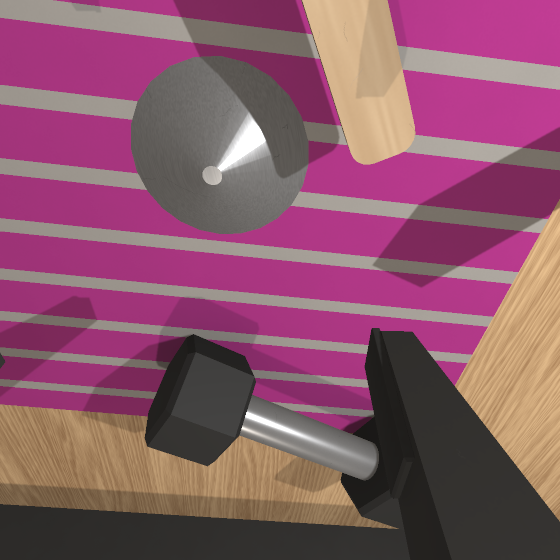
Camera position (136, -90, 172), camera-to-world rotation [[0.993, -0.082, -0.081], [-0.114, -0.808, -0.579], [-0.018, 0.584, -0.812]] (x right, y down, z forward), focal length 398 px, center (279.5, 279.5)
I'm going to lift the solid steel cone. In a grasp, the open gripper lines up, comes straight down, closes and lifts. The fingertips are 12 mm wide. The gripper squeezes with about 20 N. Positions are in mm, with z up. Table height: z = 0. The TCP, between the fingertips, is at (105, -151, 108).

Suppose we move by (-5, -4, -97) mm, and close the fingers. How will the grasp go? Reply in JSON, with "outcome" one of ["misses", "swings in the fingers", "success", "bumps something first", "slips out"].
{"outcome": "slips out"}

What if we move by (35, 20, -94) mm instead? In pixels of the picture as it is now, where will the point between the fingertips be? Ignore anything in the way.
(311, 125)

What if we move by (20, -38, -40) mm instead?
(288, 335)

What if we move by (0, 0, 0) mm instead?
(179, 343)
